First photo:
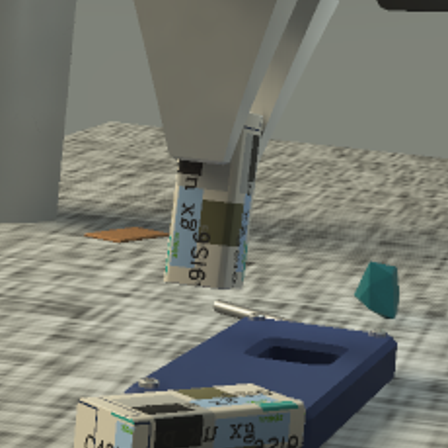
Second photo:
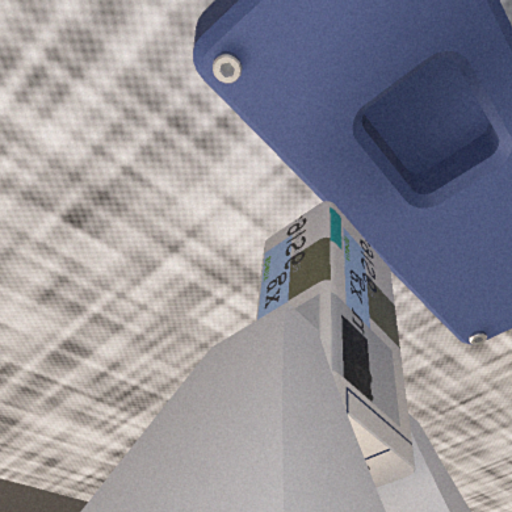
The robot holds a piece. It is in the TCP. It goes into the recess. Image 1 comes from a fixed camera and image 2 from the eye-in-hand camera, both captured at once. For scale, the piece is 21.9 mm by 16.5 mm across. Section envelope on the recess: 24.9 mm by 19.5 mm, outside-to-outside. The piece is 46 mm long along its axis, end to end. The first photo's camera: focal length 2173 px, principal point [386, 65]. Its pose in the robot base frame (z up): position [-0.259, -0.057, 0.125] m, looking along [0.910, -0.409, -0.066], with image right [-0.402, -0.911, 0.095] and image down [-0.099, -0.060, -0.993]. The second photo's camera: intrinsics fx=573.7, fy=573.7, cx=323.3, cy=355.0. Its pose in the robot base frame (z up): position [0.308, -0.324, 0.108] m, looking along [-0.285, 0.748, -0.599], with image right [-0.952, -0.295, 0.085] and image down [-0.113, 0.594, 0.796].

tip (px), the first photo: [203, 285]
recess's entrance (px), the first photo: [296, 351]
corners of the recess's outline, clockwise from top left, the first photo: [248, 354], [272, 338], [343, 347], [321, 364]
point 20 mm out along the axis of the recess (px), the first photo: [303, 275]
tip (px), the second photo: [328, 257]
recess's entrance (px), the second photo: [434, 138]
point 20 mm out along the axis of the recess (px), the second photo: [458, 205]
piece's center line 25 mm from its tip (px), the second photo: [329, 350]
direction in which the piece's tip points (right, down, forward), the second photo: [0.00, -0.73, 0.68]
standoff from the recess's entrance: 13.9 mm
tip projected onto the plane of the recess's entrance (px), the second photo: [323, 212]
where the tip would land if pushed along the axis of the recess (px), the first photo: [198, 337]

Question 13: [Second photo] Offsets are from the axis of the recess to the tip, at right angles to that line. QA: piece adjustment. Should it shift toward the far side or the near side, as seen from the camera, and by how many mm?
Near side, 10.0 mm

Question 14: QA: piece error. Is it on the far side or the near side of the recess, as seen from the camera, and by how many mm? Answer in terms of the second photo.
Far side, 10.0 mm

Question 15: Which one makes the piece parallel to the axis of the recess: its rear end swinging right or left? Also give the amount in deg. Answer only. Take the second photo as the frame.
right, 3°

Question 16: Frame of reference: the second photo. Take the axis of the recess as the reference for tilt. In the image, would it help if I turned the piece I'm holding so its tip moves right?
No

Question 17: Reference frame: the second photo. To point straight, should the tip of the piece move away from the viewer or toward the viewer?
toward

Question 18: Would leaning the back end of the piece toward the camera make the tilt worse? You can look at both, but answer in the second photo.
Yes

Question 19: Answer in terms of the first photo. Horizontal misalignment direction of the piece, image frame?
left

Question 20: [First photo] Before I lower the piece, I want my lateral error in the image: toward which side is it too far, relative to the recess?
The left.
